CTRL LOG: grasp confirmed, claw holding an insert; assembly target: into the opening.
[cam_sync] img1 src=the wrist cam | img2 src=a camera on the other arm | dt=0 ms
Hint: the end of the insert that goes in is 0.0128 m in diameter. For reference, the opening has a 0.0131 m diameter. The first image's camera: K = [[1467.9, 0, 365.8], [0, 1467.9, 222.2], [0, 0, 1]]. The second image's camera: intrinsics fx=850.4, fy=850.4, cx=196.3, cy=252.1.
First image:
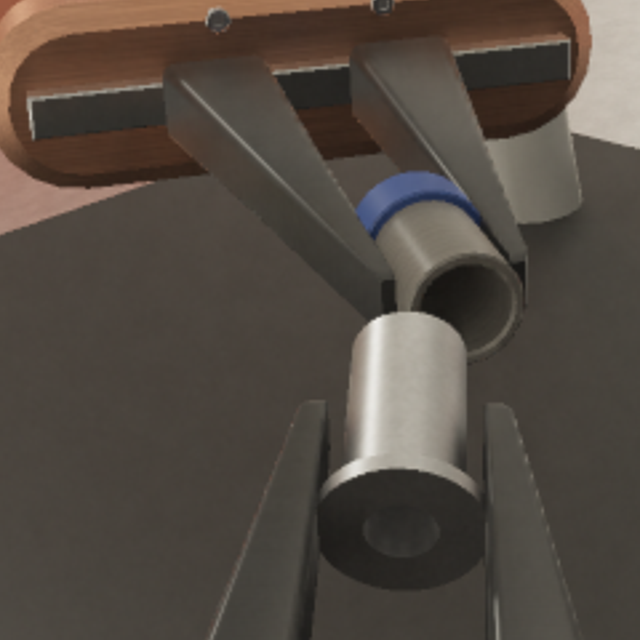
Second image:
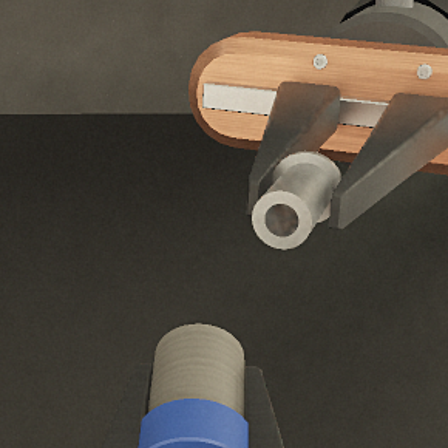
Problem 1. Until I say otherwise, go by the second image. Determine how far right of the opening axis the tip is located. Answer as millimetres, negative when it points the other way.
+16.3
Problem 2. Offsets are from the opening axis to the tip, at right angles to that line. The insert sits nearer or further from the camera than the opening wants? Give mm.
Nearer, 10.4 mm.
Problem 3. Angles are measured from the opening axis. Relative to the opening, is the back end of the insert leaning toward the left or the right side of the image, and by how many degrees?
Toward the right side, 16 degrees
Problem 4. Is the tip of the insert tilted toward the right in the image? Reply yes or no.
no
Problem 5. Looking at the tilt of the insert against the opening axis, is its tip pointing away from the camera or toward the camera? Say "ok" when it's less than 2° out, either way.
toward
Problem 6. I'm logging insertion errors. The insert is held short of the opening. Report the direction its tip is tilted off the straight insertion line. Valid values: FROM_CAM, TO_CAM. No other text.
TO_CAM
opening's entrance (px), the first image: (467, 310)
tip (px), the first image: (409, 356)
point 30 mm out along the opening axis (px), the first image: (541, 416)
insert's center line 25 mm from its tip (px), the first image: (401, 524)
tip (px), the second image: (281, 220)
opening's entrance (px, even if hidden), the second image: (199, 356)
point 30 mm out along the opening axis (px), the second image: (205, 263)
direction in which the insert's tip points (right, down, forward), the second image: [-0.32, 0.34, -0.88]
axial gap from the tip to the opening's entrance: 30.9 mm
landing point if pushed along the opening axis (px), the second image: (288, 313)
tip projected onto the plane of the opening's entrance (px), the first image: (348, 252)
